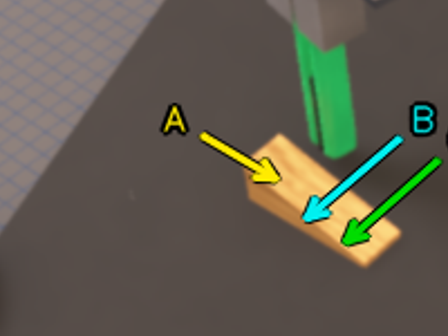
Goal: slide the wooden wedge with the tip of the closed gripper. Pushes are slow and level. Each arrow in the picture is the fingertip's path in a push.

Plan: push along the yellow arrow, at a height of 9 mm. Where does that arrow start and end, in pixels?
From [203, 136] to [275, 178]

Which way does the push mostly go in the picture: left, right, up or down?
right

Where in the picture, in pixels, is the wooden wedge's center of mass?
[307, 196]

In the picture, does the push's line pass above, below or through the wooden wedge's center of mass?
Through it

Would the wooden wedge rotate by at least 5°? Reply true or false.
false
